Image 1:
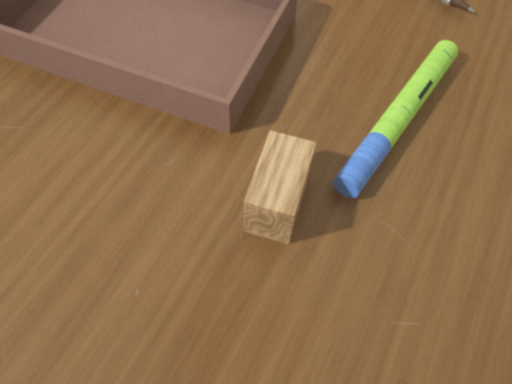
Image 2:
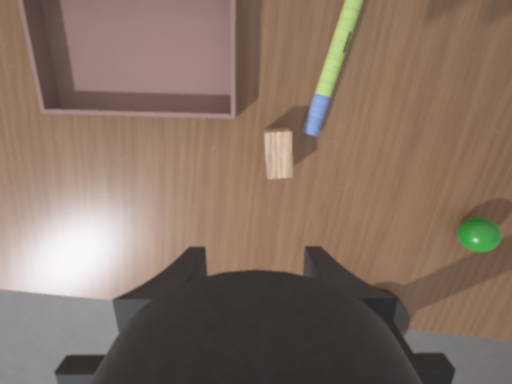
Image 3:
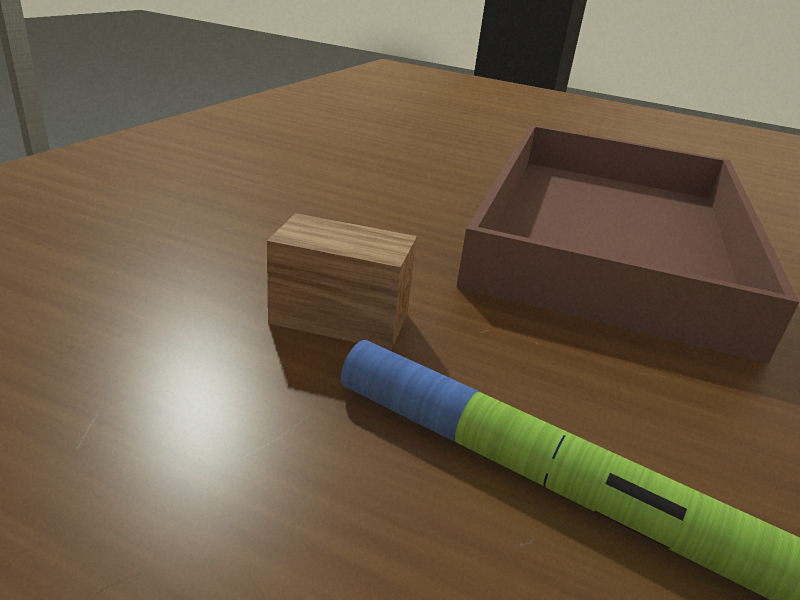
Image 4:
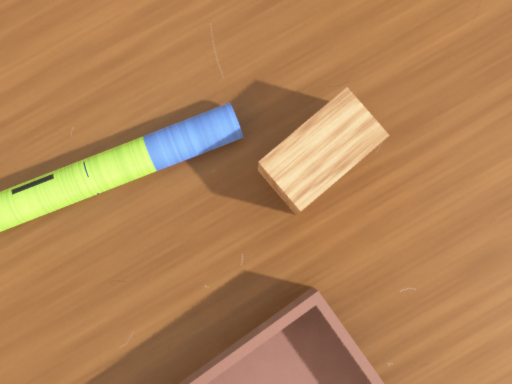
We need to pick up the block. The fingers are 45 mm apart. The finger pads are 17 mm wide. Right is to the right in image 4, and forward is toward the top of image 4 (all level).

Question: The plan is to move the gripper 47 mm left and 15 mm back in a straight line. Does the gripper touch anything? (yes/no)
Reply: no
